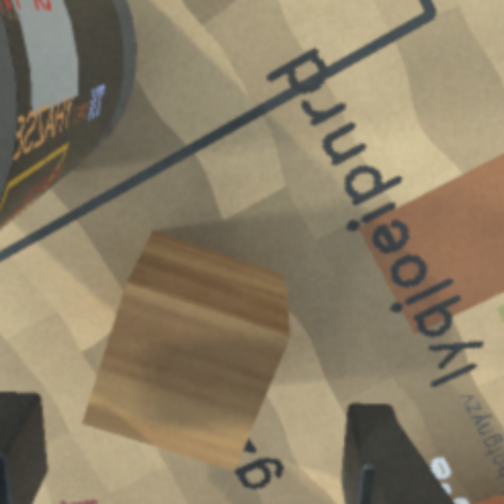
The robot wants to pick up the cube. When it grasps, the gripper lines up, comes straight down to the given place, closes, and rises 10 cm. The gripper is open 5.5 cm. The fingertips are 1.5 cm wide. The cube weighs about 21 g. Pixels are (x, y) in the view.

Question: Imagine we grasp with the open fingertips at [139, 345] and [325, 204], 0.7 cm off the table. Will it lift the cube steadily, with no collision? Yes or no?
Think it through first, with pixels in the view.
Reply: Way in: a finger hits the cube at [136, 439].
Answer: No
